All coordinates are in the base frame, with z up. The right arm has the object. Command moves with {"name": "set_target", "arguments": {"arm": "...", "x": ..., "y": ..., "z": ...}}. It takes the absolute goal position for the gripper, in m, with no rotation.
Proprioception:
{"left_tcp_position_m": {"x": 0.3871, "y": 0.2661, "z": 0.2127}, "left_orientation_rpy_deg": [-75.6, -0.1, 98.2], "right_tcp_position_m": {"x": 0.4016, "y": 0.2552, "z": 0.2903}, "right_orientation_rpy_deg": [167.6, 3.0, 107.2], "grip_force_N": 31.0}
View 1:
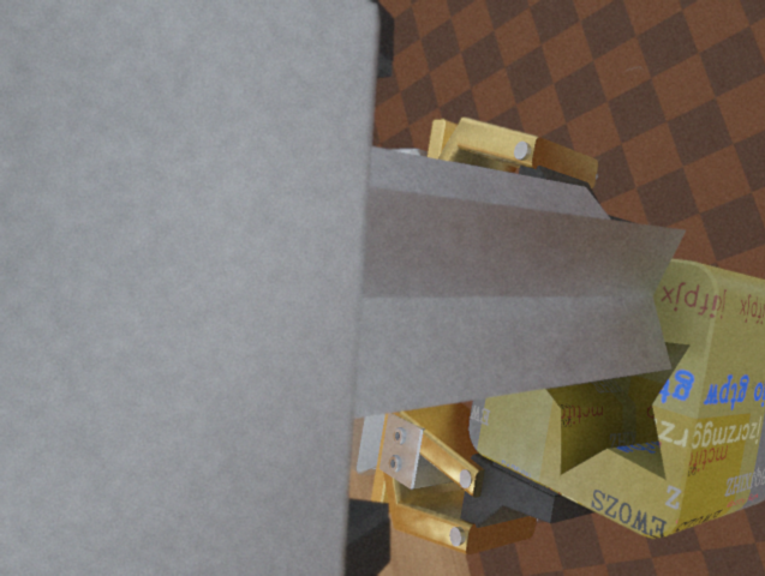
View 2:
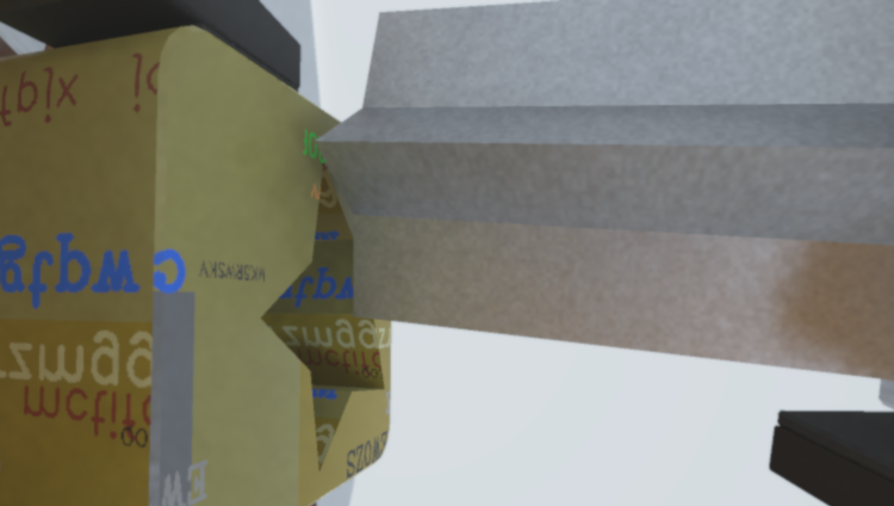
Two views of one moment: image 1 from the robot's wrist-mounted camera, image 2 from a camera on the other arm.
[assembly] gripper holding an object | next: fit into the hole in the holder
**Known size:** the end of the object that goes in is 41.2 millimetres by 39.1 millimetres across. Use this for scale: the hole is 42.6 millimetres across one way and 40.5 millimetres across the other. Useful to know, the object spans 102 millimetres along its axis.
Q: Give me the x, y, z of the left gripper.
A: {"x": 0.3871, "y": 0.2661, "z": 0.2127}
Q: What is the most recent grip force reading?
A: 31.0 N
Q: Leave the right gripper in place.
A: {"name": "set_target", "arguments": {"arm": "right", "x": 0.4016, "y": 0.2552, "z": 0.2903}}
